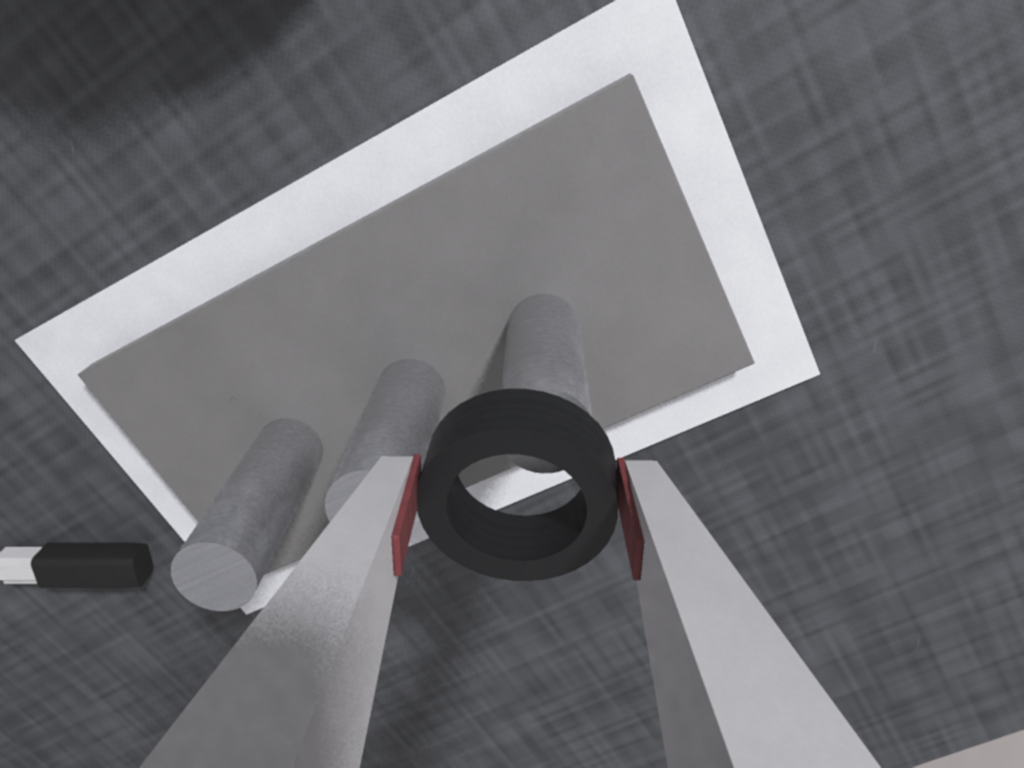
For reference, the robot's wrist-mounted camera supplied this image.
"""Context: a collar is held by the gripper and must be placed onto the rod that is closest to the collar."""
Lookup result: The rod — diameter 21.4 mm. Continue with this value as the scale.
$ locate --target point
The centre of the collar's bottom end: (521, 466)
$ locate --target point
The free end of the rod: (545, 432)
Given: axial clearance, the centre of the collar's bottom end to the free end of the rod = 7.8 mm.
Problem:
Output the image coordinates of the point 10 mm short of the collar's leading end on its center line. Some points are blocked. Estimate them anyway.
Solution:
(517, 497)
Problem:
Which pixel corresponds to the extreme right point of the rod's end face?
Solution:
(593, 433)
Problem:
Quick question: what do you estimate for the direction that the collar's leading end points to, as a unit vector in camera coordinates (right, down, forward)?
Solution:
[0.08, -0.54, 0.84]
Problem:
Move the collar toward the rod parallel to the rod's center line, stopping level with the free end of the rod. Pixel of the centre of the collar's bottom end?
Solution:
(521, 448)
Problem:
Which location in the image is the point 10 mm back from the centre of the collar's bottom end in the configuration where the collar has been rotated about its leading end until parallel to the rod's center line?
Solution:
(520, 492)
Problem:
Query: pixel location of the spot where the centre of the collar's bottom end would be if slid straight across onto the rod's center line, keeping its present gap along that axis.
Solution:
(545, 450)
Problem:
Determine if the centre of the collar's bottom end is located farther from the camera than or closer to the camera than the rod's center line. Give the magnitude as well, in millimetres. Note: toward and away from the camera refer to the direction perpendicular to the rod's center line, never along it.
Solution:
Farther, 4.1 mm
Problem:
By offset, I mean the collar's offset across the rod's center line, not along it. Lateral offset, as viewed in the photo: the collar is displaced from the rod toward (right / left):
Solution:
Left
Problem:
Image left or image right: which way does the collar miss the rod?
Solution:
Image left
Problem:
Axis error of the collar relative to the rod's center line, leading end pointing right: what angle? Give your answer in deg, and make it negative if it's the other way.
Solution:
3
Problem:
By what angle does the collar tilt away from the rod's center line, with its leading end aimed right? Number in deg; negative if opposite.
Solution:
3
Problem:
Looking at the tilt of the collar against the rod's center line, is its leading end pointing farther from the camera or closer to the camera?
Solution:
Closer
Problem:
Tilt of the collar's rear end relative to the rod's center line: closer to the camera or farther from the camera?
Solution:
Farther
